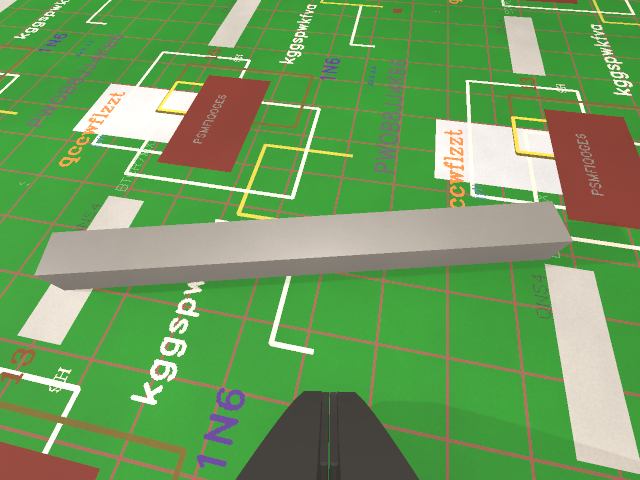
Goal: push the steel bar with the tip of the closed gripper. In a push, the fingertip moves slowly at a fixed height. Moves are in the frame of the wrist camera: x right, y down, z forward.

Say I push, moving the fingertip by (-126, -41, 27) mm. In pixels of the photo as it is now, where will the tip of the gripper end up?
(2, 259)

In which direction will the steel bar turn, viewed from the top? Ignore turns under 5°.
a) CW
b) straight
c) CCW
b
